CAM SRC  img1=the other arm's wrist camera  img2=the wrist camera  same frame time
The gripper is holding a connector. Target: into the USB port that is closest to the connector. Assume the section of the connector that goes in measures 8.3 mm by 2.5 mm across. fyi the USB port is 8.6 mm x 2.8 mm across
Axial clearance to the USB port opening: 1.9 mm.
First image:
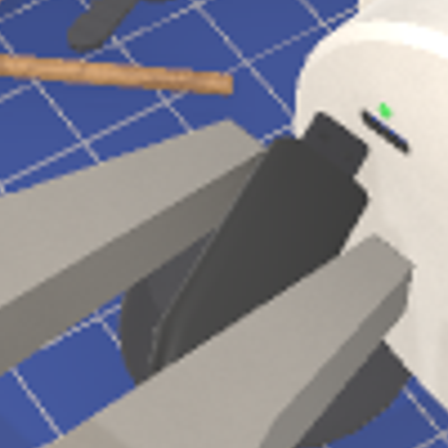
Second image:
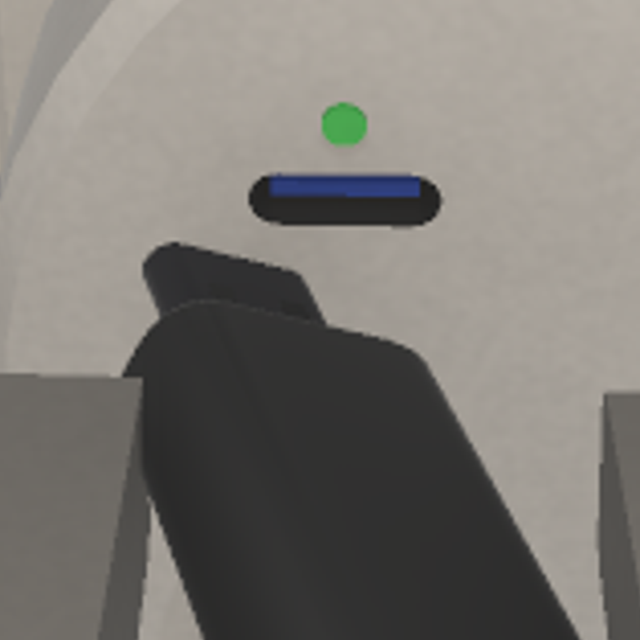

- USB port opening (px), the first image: x=385, y=132
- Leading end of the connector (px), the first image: x=343, y=131
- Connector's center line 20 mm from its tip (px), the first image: x=274, y=249
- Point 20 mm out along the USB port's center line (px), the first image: x=268, y=224
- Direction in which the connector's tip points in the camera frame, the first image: [0.40, -0.76, 0.51]
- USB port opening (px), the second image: x=344, y=200
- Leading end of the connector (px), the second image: x=223, y=275
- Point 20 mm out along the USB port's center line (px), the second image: x=343, y=540
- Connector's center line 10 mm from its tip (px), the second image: x=295, y=430
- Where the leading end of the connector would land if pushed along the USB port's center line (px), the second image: x=225, y=248
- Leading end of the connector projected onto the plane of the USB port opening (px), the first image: x=353, y=123
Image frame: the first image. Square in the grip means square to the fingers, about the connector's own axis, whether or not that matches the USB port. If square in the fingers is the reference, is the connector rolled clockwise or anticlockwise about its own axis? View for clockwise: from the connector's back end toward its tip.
Clockwise
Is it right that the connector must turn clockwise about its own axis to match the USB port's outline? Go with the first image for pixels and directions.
No
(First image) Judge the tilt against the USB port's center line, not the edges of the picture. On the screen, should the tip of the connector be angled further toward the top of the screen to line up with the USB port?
No
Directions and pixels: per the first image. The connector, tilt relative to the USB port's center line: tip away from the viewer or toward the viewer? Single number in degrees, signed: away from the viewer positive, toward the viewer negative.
9.9
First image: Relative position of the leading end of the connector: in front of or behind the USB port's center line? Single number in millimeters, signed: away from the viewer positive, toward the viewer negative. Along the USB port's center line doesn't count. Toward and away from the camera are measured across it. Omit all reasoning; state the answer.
5.1
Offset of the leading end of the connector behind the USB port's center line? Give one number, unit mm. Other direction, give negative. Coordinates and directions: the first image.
5.1
